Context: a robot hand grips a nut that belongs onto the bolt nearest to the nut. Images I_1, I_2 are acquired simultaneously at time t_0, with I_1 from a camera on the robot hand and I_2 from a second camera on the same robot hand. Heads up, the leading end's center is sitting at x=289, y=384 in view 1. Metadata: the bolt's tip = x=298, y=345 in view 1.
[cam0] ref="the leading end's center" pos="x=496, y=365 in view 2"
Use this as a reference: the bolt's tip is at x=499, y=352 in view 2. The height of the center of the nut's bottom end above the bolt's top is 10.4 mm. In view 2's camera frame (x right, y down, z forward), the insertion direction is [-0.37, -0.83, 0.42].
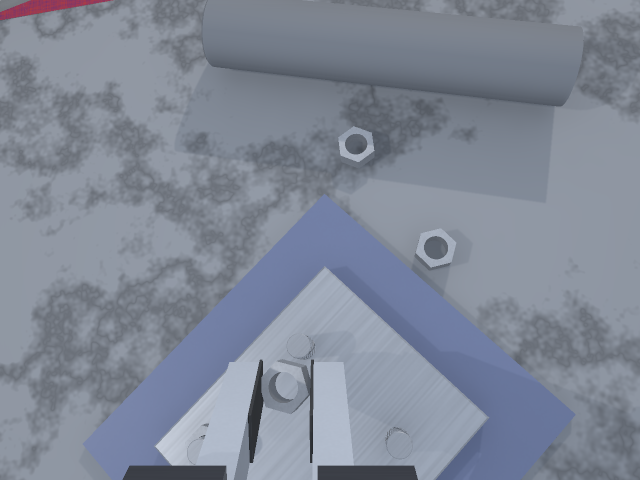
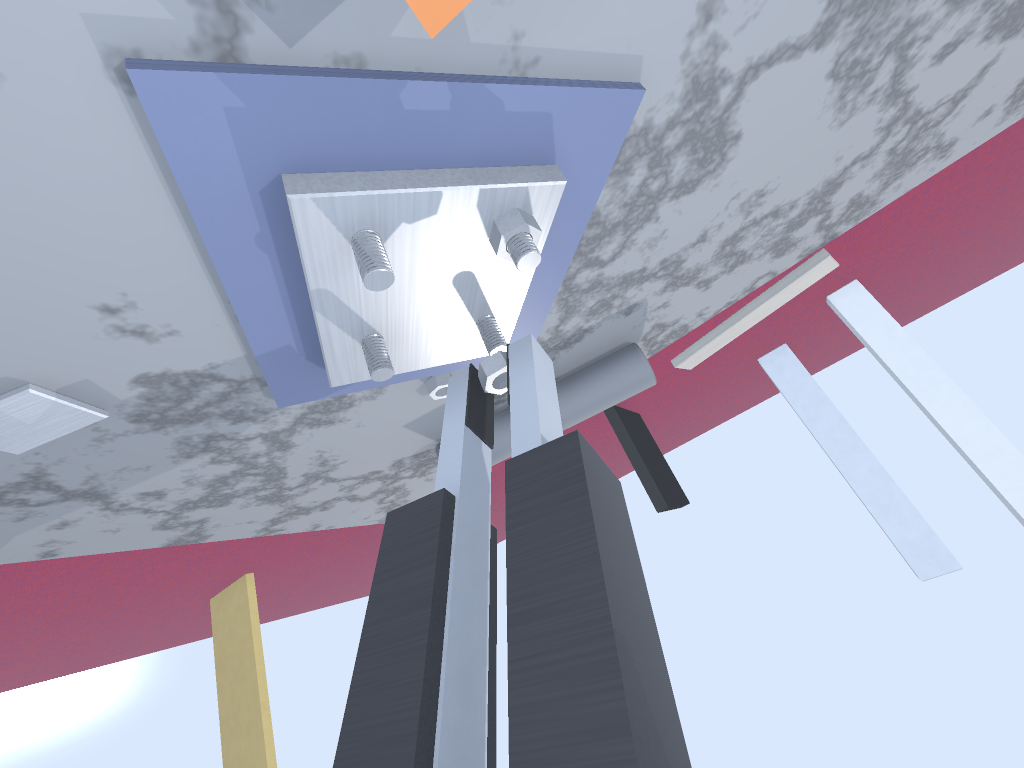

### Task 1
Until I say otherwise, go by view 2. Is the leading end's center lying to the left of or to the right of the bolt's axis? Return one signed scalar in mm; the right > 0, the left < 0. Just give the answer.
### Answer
-2.8

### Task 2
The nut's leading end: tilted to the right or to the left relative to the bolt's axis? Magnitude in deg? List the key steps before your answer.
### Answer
Leading end at x=496, y=365
10 mm back along its center line: x=508, y=387
If it were straight, that would be at x=507, y=390
The difference has a component of 2.2 px to the right
At about 3.13 px/mm, that's 2.2 / 3.13 = 0.7 mm
Its rear end leans asin(0.7 / 10) = 4° that way, so its leading end points to the left
Answer: left, 4°

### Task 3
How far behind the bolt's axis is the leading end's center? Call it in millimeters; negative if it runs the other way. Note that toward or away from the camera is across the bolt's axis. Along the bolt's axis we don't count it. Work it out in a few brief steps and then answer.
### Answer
Leading end at x=496, y=365, bolt at x=499, y=352
Gap along the axis ≈ 10.4 mm
Pushed straight on, it lands at x=485, y=340
Its miss has a component of 15.9 px toward the viewer
Scale that way ≈ 1.45 px/mm
Offset = 15.9 / 1.45 = 11.0 mm
Answer: -11.0

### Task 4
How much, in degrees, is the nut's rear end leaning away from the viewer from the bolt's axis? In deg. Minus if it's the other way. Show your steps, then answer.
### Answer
If it were straight, the nut would be seen about 62° from end-on
It's seen about 54° from end-on
Its rear end leans 62 - 54 = 8° toward the viewer, so its leading end points away from the viewer
Answer: -8
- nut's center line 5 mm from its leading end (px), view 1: x=284, y=386
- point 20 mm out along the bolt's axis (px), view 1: x=288, y=342
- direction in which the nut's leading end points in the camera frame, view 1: [0.21, 0.13, 0.97]
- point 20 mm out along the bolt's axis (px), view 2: x=519, y=398
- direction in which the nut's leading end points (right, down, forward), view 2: [-0.40, -0.74, 0.54]
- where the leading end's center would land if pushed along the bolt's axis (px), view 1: x=294, y=383

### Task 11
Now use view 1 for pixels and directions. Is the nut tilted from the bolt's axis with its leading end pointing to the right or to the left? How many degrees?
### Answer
right, 7°

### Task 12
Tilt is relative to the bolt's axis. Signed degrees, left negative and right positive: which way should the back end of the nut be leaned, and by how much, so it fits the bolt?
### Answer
+7°

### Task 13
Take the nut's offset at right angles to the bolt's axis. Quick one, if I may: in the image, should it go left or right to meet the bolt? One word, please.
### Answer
right

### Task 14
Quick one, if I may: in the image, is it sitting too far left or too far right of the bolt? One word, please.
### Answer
left
